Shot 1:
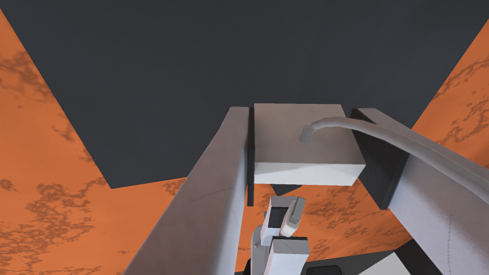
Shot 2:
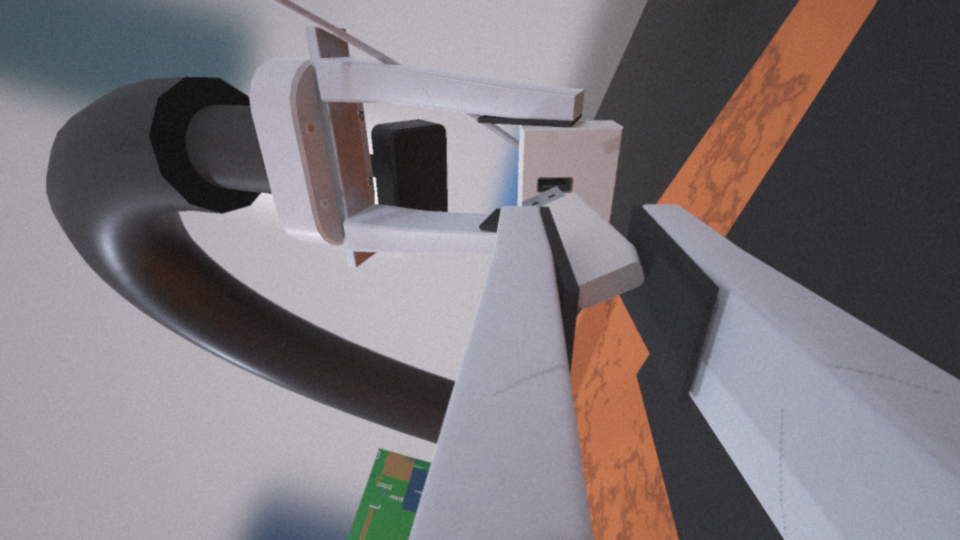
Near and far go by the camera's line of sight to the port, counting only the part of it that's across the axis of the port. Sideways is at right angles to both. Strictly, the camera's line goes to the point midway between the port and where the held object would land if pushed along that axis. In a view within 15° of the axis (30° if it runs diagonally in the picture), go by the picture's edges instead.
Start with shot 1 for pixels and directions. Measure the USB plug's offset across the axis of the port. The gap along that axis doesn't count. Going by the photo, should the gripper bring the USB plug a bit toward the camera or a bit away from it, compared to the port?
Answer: A bit away from the camera, 6.3 mm.

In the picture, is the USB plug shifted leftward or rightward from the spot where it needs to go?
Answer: It's shifted rightward.

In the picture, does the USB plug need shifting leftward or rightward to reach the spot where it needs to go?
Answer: It needs shifting leftward.

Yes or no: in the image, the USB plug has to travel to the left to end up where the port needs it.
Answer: Yes

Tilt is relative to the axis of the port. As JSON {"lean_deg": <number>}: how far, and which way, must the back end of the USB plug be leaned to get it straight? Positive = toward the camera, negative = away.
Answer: {"lean_deg": 8}

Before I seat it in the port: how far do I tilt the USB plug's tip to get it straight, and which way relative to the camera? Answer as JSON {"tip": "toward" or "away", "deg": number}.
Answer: {"tip": "away", "deg": 8}

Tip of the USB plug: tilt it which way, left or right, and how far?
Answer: 3° to the left

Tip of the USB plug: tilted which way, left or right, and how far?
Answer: 3° to the right
